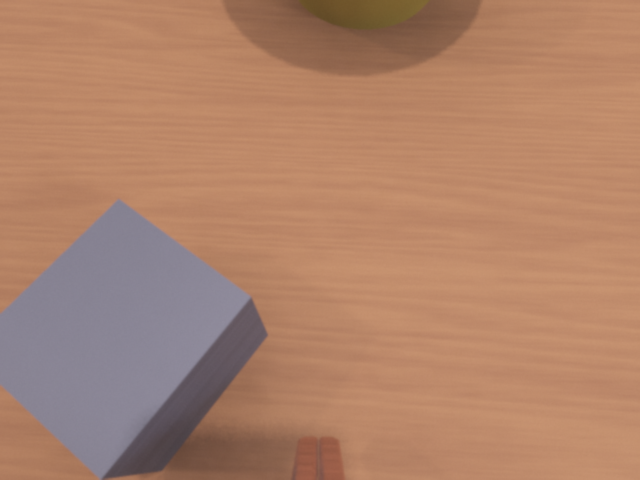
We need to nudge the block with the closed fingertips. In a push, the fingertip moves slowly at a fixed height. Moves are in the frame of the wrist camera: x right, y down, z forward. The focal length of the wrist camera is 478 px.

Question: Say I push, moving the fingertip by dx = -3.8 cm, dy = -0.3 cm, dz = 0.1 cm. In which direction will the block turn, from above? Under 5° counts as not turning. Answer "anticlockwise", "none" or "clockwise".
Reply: clockwise
